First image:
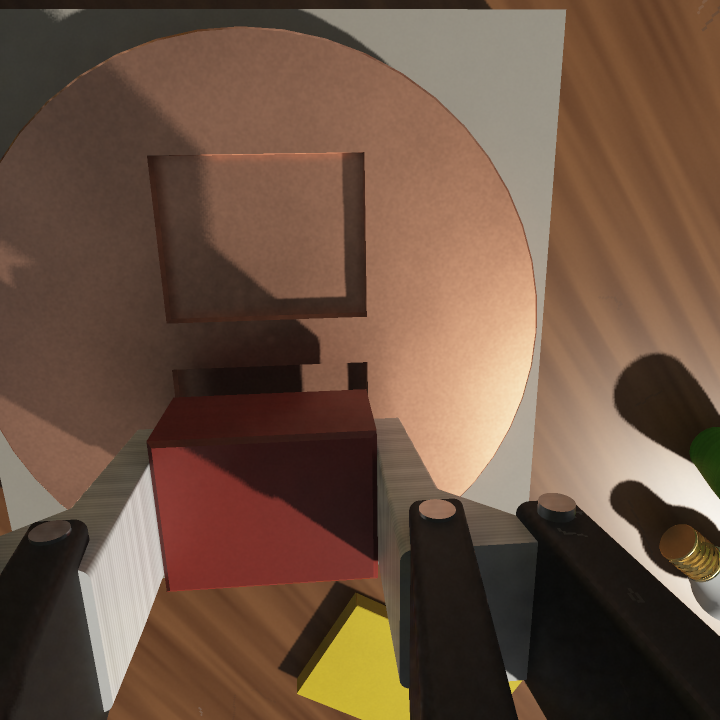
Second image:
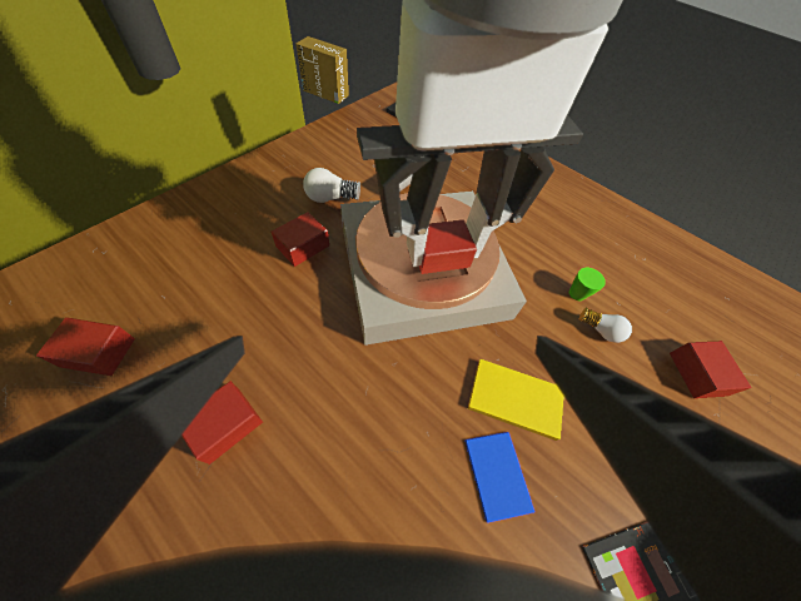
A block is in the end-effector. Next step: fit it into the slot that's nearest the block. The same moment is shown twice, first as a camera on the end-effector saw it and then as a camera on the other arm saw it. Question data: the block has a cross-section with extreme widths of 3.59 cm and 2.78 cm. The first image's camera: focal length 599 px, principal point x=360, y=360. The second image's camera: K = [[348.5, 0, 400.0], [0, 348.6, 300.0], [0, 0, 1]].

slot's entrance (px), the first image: x=275, y=436
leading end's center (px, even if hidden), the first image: x=275, y=458
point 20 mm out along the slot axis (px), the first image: x=268, y=484
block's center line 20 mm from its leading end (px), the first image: x=268, y=513
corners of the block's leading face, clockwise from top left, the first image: x=179, y=399, x=361, y=392, x=363, y=512, x=193, y=521
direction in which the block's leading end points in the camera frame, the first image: [-0.08, -0.30, 0.95]
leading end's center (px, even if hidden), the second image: x=440, y=256
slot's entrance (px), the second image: x=437, y=261
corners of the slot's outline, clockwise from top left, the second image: x=407, y=248, x=456, y=242, x=468, y=274, x=417, y=281
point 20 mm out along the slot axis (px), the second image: x=442, y=243
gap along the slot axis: 7.6 mm
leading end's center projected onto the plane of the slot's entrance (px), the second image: x=438, y=262
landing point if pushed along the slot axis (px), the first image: x=277, y=441
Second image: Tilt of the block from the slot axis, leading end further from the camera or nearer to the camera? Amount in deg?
0 degrees
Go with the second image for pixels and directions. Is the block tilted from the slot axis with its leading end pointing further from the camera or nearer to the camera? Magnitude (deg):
0 degrees
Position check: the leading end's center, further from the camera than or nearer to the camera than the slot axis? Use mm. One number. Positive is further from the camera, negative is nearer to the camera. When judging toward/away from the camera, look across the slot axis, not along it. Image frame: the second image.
-1.0
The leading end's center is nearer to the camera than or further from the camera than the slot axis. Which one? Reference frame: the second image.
nearer
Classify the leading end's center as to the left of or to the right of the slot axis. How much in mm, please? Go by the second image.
right, 0.9 mm
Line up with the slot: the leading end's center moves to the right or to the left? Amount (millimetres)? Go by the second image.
left, 0.9 mm
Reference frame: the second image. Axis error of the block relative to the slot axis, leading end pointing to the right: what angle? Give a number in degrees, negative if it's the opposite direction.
0
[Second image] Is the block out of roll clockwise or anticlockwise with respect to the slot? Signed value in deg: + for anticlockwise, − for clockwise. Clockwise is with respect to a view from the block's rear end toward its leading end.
0
